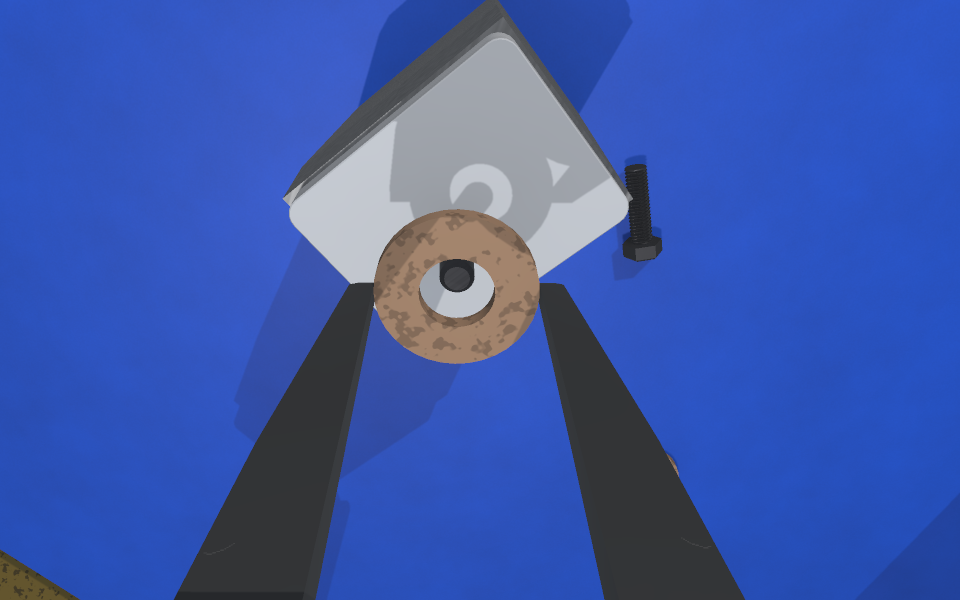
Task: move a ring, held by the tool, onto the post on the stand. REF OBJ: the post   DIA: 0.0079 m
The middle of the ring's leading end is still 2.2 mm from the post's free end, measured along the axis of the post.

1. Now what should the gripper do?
It's lined up and straight, so guide it straight on.
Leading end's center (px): [456, 285]
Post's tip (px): [457, 278]
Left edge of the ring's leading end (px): [375, 285]
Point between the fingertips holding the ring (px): [456, 289]
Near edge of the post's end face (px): [456, 267]
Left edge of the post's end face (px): [444, 278]
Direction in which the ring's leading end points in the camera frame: [-0.03, -0.47, 0.88]
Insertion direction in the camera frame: [-0.03, -0.46, 0.89]
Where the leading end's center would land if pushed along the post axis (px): [456, 280]
